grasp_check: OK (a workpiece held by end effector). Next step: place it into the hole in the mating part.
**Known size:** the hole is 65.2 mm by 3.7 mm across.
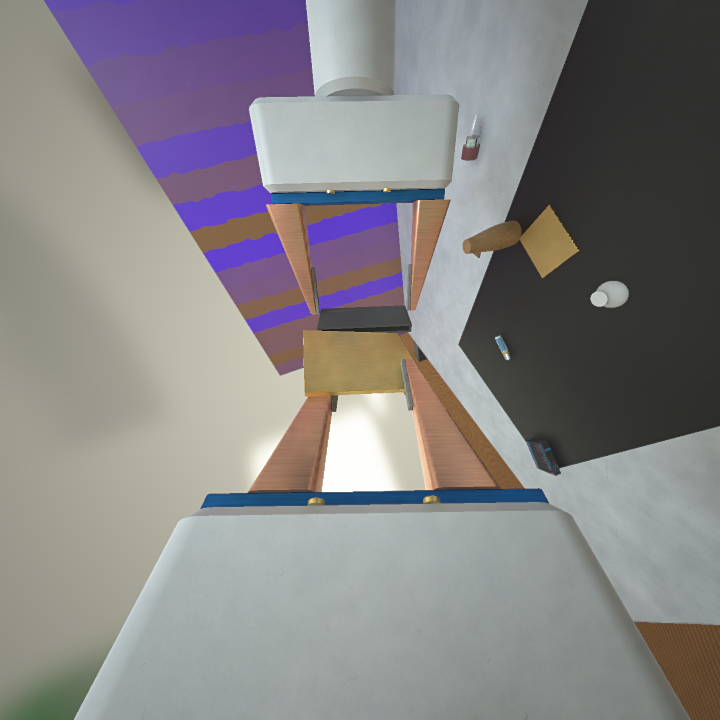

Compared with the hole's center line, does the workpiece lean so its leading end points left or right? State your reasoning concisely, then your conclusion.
Leading end at (352, 333)
50 mm back along its center line: (368, 384)
If it were straight, that would be at (351, 386)
The difference has a component of 17.1 px right
At about 1.95 px/mm, that's 17.1 / 1.95 = 8.8 mm
Its back end leans asin(8.8 / 50) = 10° that way, so its leading end points left
Answer: left
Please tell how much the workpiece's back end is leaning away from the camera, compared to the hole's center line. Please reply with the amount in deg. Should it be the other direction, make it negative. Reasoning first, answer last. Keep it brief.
If it were straight, the workpiece would be seen about 33° from end-on
It's seen about 33° from end-on
Its back end leans 33 - 33 = 0°
Answer: 0
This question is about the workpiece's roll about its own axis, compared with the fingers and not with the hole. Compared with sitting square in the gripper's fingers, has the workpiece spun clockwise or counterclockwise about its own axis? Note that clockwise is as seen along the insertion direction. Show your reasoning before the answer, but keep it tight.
Across its leading end, its midline runs from (303, 331) to (396, 334)
Square in the fingers, that would run from (303, 340) to (397, 326)
So it's rolled about 11° clockwise
Answer: clockwise
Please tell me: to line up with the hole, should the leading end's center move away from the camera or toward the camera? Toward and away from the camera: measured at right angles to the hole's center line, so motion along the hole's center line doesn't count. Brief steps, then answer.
Leading end at (352, 333), hole at (364, 329)
Gap along the axis ≈ 11.2 mm
Pushed straight in, it lands at (352, 324)
Its miss has a component of 5.5 px toward the camera
Scale that way ≈ 1.19 px/mm
Offset = 5.5 / 1.19 = 4.6 mm
Answer: away
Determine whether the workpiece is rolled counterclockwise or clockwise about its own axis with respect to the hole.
clockwise
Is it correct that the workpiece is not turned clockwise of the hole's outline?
No
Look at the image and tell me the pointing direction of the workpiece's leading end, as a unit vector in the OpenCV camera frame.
[-0.22, -0.59, 0.78]
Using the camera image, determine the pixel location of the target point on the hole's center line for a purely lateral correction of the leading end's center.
(365, 338)
